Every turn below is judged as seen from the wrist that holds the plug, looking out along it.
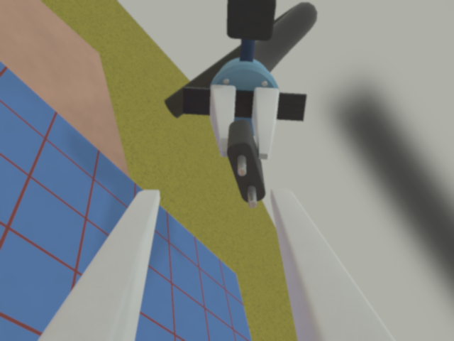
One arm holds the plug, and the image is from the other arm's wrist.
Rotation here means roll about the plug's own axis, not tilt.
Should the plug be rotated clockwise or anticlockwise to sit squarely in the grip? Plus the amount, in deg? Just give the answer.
anticlockwise, 21°
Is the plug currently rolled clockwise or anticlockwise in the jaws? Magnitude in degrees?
clockwise, 21°
